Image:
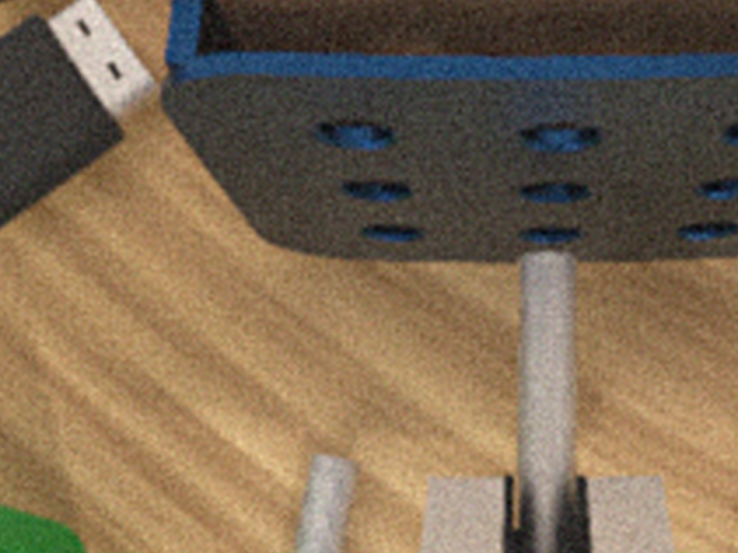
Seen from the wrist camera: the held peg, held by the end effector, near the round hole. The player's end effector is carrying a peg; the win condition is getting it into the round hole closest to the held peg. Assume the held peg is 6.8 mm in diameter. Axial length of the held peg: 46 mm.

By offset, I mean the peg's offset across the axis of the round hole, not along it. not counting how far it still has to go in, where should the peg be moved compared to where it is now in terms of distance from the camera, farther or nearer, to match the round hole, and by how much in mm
nearer, 5.7 mm
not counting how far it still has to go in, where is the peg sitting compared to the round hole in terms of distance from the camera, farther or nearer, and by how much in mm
farther, 5.7 mm
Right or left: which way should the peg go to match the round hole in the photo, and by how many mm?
Right, 0.8 mm
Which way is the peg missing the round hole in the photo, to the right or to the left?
It's missing it to the left.
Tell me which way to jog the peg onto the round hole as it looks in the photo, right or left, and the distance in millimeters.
Right, 0.8 millimeters
